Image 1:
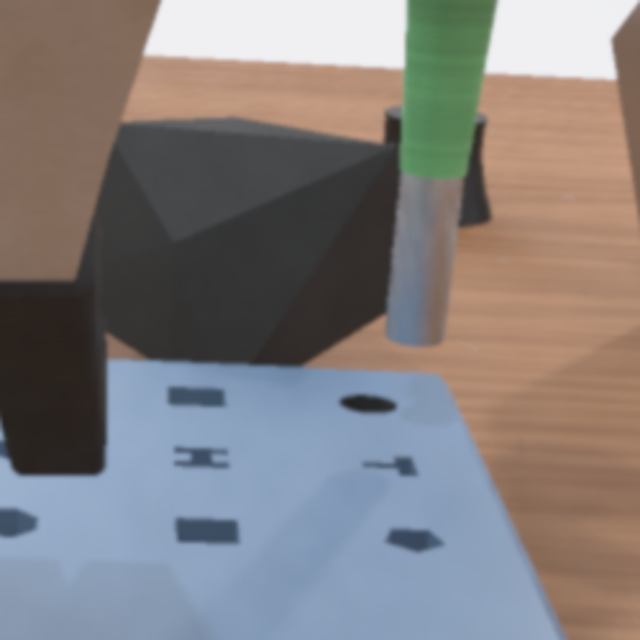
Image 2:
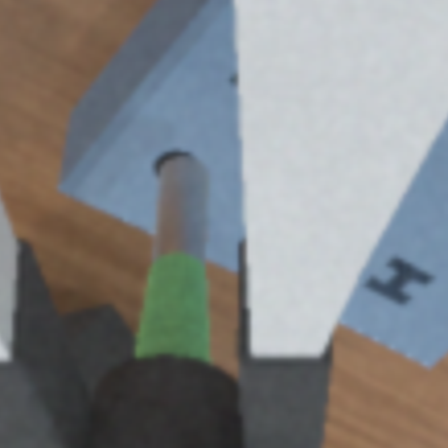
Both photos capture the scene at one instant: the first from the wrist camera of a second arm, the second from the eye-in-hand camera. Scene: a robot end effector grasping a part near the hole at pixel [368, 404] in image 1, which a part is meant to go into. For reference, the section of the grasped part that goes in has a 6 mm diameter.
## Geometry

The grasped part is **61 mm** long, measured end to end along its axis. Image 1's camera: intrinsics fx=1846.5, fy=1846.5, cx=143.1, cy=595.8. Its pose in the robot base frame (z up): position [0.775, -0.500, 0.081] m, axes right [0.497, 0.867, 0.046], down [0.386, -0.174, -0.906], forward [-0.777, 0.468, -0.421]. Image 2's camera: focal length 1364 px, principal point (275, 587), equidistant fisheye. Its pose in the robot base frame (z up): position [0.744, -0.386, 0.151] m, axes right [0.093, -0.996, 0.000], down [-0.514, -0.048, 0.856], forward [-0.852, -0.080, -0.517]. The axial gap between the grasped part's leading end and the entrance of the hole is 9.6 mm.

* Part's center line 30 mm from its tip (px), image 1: (448, 30)
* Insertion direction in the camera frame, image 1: [-0.05, 0.91, 0.42]
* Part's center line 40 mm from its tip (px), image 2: (168, 437)
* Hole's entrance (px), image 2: (177, 168)
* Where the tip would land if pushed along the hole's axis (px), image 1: (404, 428)

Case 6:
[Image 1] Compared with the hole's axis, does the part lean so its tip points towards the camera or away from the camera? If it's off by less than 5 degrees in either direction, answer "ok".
ok
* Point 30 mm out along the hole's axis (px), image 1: (397, 118)
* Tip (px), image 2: (184, 173)
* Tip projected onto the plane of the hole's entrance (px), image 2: (188, 123)
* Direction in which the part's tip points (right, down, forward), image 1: [-0.05, 0.91, 0.42]
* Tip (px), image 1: (414, 338)

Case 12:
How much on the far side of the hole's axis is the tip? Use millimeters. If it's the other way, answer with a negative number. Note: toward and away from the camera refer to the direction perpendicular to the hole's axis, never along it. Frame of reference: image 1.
-7

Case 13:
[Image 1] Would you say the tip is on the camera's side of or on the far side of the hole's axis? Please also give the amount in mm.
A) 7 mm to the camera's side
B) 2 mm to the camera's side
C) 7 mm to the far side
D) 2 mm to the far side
A
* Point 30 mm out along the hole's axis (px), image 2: (165, 342)
